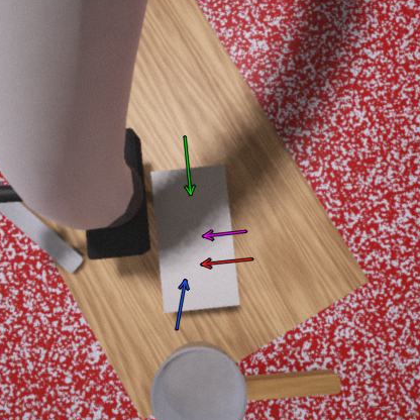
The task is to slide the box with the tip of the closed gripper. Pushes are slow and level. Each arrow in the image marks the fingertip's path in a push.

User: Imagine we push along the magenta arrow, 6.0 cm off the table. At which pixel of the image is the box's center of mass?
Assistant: [195, 236]

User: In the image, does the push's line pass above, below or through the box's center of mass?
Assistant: Through it

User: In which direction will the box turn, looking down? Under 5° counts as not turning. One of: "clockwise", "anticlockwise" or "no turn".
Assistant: no turn
